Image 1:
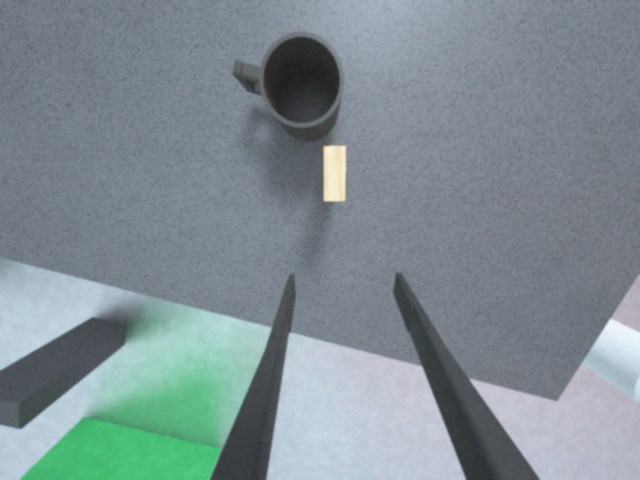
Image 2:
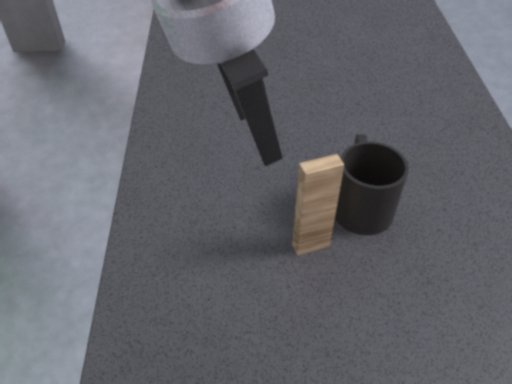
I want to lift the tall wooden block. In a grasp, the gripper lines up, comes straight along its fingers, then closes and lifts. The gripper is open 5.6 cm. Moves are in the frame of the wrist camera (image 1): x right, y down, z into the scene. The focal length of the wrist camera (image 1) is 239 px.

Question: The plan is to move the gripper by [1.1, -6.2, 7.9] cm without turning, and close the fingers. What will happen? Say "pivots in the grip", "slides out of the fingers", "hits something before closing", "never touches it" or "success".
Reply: success

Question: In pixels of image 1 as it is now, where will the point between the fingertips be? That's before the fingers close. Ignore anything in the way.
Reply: [348, 197]

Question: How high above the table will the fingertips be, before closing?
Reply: 8.3 cm

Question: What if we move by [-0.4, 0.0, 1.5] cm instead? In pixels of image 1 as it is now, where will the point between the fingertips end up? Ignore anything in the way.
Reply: [335, 279]

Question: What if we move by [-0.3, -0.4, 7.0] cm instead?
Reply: [332, 264]

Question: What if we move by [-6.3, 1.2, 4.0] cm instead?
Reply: [253, 289]

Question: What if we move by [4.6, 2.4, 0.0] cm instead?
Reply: [426, 325]

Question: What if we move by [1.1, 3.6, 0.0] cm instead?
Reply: [364, 347]

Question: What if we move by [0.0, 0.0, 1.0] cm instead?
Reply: [342, 280]

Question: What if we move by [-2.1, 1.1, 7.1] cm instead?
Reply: [312, 280]

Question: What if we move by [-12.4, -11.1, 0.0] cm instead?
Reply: [125, 85]
